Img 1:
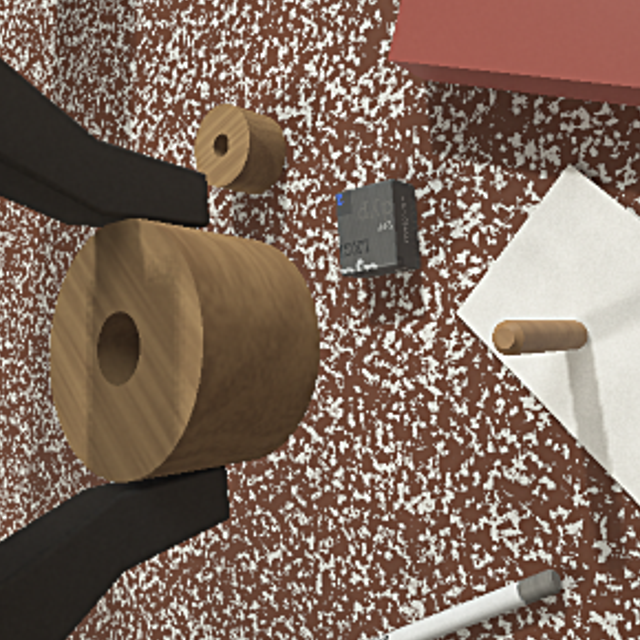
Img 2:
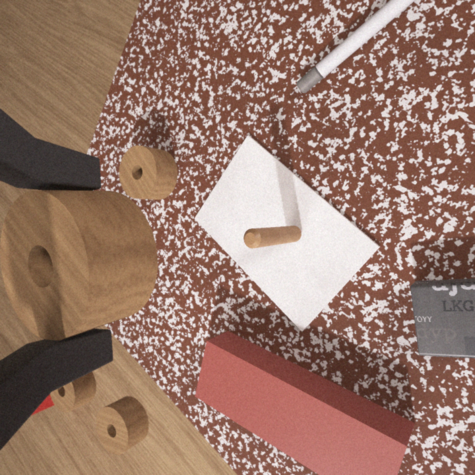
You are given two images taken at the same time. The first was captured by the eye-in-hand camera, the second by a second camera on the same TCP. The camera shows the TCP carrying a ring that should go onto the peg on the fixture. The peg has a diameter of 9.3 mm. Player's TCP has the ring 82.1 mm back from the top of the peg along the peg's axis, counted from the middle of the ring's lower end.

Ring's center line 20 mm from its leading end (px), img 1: (121, 348)
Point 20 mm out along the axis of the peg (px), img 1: (464, 339)
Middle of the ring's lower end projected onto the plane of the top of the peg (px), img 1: (488, 338)

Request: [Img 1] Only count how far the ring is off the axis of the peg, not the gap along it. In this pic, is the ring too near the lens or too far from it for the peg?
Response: Too far

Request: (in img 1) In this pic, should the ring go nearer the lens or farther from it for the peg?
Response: Nearer
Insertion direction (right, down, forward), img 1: [0.54, 0.02, 0.84]
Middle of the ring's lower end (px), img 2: (111, 254)
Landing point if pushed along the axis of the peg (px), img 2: (258, 238)

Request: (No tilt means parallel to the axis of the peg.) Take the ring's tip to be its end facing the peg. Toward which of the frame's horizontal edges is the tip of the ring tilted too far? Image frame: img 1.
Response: Toward the bottom edge

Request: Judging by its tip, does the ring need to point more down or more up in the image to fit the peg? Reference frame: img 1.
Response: up
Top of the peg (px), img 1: (504, 338)
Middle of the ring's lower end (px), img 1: (240, 349)
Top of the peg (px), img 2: (250, 238)
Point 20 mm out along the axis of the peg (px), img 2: (225, 241)
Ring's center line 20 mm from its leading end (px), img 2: (42, 266)

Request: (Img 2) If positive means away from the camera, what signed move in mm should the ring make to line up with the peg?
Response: +5 mm

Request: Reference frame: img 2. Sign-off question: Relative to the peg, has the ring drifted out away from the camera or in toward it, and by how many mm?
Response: In toward the camera, 5 mm
